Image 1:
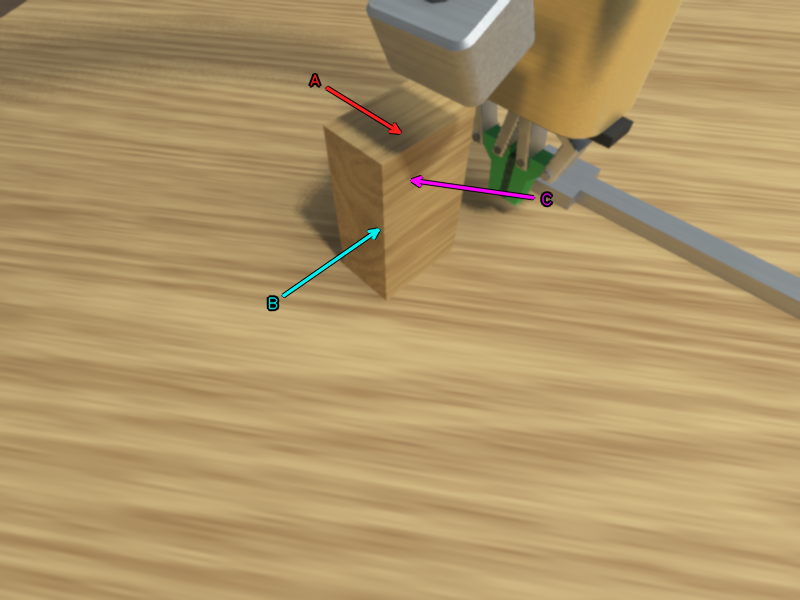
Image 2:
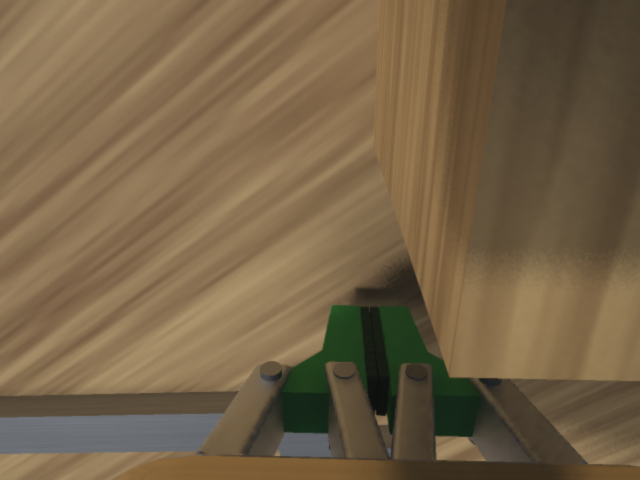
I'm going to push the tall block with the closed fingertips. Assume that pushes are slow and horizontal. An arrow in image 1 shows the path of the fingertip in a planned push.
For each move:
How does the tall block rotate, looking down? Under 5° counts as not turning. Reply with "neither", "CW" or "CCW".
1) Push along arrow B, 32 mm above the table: neither
